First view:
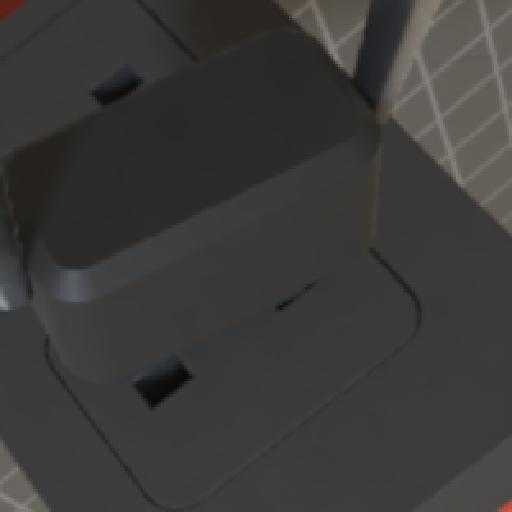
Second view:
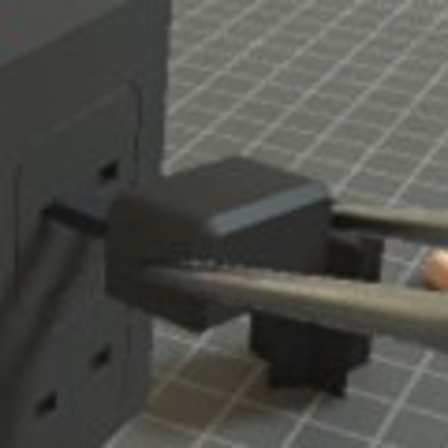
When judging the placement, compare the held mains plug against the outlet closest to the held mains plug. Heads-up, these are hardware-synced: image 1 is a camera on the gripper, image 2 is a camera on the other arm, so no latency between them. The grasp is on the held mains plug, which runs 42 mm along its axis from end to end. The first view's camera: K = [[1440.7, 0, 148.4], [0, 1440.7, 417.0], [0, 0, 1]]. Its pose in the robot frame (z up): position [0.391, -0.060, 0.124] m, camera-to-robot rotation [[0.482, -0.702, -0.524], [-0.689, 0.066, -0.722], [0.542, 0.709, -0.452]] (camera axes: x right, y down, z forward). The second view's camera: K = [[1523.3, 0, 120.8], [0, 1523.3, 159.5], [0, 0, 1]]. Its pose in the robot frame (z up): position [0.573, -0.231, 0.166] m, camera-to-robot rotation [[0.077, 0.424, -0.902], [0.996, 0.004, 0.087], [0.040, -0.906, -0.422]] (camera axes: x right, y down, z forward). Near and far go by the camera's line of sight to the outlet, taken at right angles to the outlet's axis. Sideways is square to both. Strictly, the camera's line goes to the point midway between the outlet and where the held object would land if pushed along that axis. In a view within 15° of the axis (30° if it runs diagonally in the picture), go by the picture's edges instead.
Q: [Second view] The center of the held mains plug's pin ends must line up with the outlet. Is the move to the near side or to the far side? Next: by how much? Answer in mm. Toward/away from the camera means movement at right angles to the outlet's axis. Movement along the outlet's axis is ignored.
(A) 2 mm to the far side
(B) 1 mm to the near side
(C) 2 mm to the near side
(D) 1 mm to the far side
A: C
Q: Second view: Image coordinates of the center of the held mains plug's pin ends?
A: (103, 196)
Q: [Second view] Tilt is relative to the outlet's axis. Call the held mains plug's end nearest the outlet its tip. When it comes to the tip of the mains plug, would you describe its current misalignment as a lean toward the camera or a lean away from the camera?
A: Away
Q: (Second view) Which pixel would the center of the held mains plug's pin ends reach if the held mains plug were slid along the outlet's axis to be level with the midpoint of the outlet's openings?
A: (86, 191)
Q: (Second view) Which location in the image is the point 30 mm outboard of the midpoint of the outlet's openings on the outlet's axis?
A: (212, 236)
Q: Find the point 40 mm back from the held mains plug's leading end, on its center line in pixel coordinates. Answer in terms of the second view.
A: (263, 256)
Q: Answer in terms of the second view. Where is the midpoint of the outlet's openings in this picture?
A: (80, 195)
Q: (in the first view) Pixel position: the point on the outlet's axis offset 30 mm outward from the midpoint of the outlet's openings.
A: (167, 228)
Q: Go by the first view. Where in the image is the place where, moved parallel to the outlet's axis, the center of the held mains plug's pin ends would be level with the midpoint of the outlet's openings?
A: (213, 340)
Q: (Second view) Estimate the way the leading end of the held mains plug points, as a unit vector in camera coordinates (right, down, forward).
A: [-0.75, -0.26, 0.61]
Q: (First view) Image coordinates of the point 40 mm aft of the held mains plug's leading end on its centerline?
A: (183, 156)
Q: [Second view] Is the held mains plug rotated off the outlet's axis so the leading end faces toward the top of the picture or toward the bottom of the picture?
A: up
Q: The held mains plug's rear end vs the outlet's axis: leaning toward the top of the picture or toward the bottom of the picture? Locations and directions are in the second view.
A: down
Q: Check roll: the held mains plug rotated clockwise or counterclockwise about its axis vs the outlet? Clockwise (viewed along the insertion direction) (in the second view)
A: clockwise
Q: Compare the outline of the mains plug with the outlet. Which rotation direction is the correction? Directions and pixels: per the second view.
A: Counterclockwise
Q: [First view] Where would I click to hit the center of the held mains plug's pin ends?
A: (206, 328)
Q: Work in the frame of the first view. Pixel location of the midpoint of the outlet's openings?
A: (226, 330)
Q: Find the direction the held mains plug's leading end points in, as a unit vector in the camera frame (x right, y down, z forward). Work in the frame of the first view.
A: [0.10, 0.42, 0.90]
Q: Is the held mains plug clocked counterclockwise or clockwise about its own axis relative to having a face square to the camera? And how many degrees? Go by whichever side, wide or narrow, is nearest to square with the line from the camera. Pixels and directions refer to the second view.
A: counterclockwise, 25.0°
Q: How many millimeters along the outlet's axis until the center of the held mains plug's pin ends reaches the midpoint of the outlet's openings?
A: 4 mm
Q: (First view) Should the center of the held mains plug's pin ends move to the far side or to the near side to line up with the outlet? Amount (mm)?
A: 0 mm
